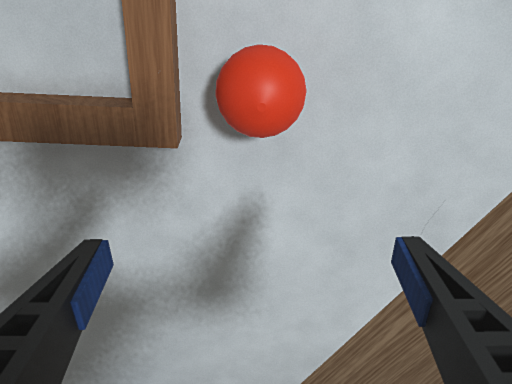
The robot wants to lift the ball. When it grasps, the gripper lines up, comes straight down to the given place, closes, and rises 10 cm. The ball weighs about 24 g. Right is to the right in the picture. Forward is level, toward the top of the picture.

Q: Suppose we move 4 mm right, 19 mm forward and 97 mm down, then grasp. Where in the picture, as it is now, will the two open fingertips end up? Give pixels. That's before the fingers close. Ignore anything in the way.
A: (174, 85) and (347, 83)

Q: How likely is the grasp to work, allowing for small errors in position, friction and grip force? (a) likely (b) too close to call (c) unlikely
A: a
